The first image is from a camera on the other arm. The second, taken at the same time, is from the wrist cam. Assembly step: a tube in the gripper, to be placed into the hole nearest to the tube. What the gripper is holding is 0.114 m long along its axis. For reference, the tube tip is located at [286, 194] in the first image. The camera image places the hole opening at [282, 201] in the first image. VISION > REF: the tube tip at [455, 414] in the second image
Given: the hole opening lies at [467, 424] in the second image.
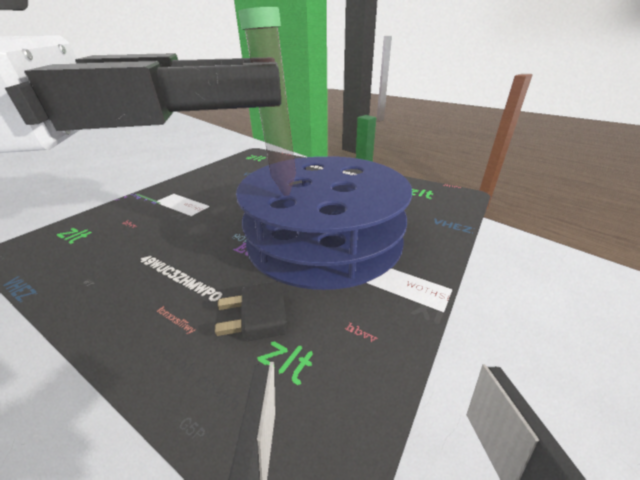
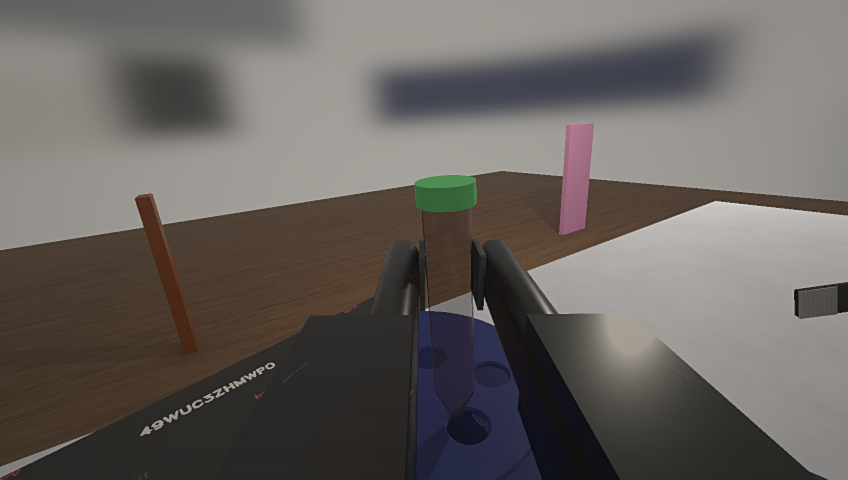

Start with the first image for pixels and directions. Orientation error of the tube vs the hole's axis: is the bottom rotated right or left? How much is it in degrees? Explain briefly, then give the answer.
Bottom at [286, 194]
50 mm back along its center line: [276, 128]
If it were straight, that would be at [280, 127]
The difference has a component of 4.1 px left
At about 1.47 px/mm, that's 4.1 / 1.47 = 2.8 mm
Its back end leans asin(2.8 / 50) = 3° that way, so its bottom points right
Answer: 3° right

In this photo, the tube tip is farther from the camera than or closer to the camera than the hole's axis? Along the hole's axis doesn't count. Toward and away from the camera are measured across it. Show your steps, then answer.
The first image: bottom at [286, 194], hole at [282, 201]
The second image: bottom at [455, 414], hole at [467, 424]
Let g be the gap along the axis, d the offset away from the first image's camera, and s the offset to the right in the first image
s ≈ 3.6 mm
In the first image it looks 5.1 mm out along the axis: 0.9 g + 0.44 d = 5.1
In the second image it looks -5.6 mm across the axis (right is positive): -1.0 d - 0.06 s = -5.6
Solving: g = 3.0 mm, d = 5.4 mm
Answer: Farther

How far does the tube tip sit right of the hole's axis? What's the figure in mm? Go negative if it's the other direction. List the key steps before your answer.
Bottom at [286, 194], hole at [282, 201]
Gap along the axis ≈ 3.1 mm
Pushed straight in, it lands at [286, 198]
Its miss has a component of 4.6 px right
Scale that way ≈ 1.3 px/mm
Offset = 4.6 / 1.3 = 3.5 mm
Answer: 3.5
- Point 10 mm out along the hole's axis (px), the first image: [281, 189]
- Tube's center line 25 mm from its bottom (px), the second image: [453, 373]
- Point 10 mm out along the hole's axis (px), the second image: [467, 408]
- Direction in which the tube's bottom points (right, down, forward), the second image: [0.07, 0.93, 0.36]
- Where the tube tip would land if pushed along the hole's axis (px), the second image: [455, 419]
